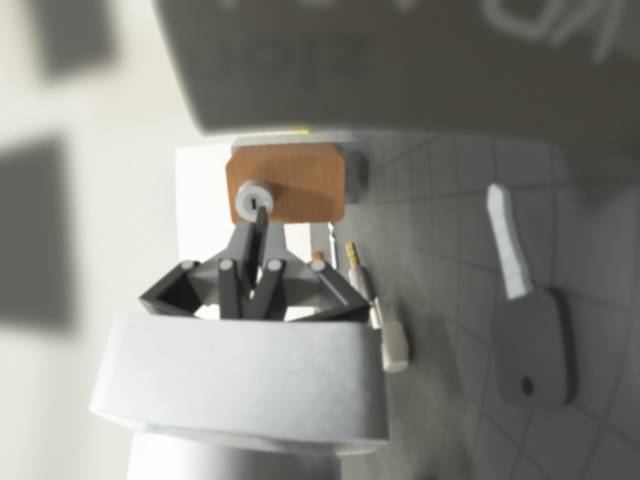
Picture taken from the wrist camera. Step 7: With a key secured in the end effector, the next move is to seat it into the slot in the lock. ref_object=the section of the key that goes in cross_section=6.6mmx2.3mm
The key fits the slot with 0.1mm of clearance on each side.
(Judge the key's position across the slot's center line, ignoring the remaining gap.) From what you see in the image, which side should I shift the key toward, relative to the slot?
The left

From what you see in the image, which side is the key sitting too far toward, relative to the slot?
The right
